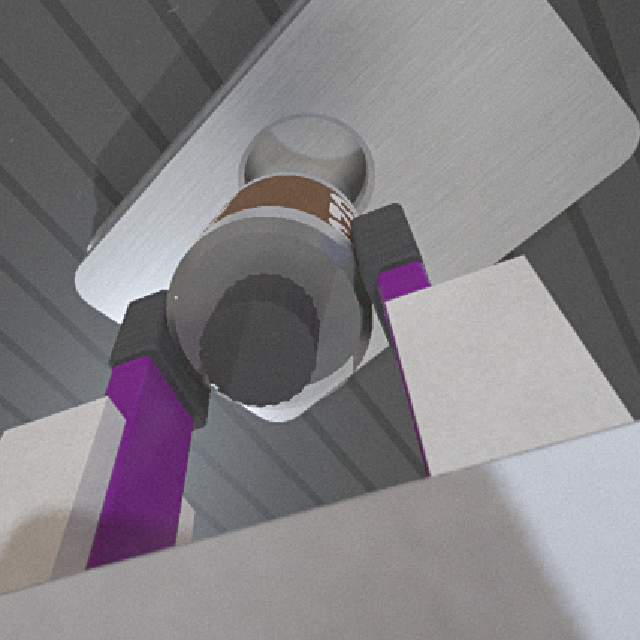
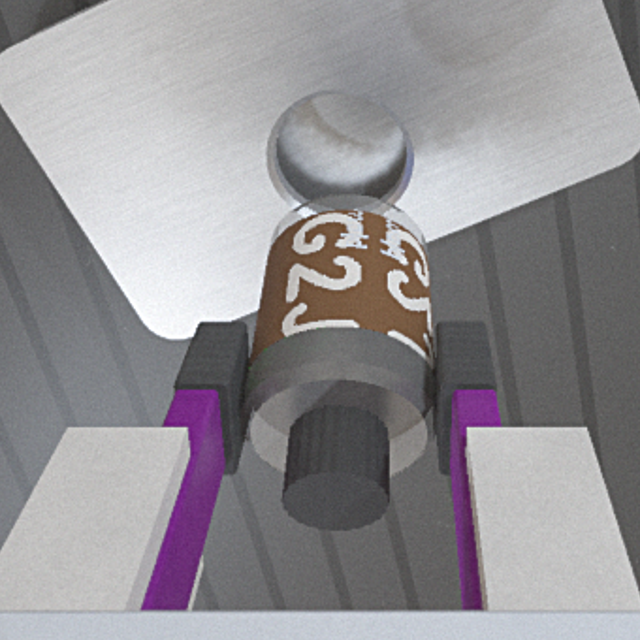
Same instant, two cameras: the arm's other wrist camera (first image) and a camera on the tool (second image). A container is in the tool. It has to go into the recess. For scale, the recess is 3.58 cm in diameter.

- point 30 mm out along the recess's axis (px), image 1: (312, 230)
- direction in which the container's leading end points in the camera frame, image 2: [-0.01, -0.57, 0.82]

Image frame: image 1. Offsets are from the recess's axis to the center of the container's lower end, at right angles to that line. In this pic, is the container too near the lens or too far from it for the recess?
Too near

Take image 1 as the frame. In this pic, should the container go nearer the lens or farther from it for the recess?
Farther
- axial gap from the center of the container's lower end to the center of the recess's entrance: 41 mm
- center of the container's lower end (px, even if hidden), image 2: (348, 248)
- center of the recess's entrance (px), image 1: (306, 181)
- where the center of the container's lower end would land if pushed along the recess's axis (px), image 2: (357, 173)
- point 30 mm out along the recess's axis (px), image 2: (331, 209)
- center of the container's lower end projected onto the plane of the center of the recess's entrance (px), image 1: (286, 174)
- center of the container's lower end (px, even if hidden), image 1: (289, 245)
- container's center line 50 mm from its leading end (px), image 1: (264, 332)
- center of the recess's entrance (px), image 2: (340, 159)
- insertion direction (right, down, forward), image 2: [0.00, -0.35, 0.94]

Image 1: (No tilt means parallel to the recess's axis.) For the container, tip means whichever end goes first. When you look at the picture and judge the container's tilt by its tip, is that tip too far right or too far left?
The tip is too far right.

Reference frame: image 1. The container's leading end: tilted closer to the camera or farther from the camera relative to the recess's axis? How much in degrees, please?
farther, 14°

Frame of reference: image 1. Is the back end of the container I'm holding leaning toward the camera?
Yes.
